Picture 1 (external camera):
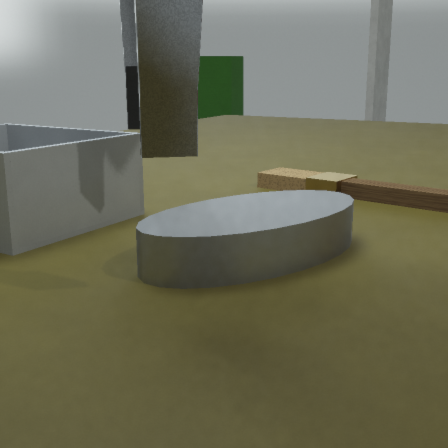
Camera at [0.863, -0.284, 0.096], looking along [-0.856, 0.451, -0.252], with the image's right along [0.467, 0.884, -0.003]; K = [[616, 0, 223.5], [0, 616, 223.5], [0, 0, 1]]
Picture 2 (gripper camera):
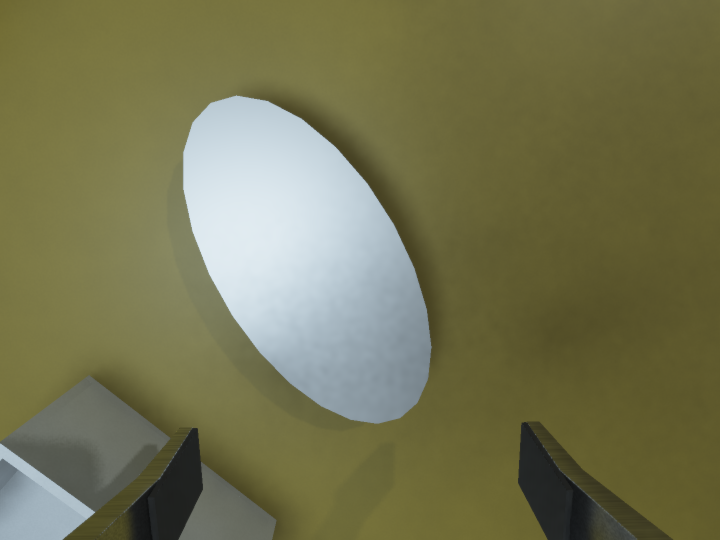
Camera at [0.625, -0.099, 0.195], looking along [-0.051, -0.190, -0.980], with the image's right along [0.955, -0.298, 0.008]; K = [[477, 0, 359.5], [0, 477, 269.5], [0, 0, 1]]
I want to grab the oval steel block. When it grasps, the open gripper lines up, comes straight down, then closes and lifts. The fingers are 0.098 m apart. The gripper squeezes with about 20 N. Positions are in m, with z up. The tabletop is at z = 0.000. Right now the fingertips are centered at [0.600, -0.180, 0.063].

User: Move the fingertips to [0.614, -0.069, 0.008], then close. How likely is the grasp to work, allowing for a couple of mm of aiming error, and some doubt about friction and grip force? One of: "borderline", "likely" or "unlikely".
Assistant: unlikely

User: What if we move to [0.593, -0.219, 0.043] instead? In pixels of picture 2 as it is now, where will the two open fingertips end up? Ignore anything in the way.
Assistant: [238, 523] and [507, 518]

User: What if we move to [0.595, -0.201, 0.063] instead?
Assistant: [207, 520] and [516, 514]

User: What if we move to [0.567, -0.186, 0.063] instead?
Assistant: [107, 503] and [419, 497]

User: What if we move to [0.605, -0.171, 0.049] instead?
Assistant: [216, 405] and [511, 400]
